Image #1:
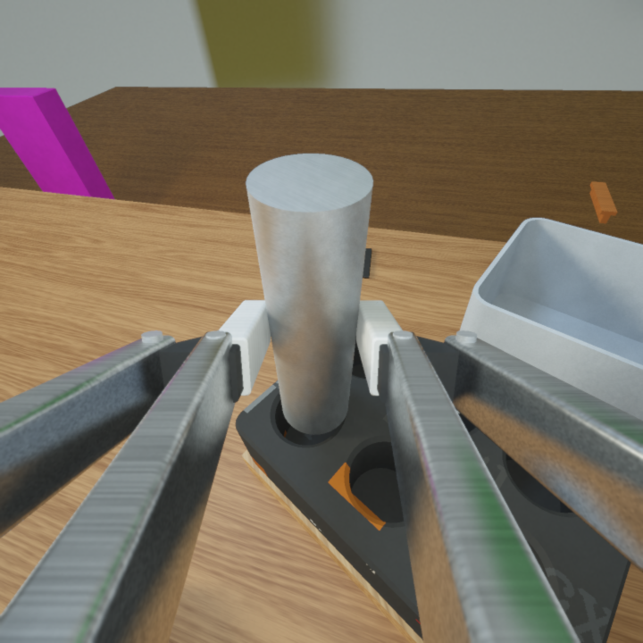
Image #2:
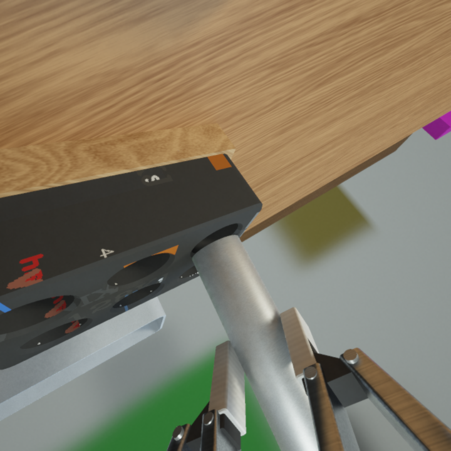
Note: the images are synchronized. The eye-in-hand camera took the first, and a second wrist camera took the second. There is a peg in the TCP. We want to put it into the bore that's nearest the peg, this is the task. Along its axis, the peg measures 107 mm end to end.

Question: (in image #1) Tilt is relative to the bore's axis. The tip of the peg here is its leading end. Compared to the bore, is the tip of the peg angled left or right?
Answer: Left.

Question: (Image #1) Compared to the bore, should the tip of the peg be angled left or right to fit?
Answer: Right.

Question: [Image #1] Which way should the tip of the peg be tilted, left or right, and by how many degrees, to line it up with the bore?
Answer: Right, 4 degrees

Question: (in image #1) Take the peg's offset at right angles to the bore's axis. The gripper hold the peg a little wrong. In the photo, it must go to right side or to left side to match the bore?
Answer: Left side

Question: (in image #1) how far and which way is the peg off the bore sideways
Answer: 3.9 mm right

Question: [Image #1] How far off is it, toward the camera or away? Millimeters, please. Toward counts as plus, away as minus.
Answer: -1.5 mm

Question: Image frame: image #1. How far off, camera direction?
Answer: 1.5 mm too far from the camera.
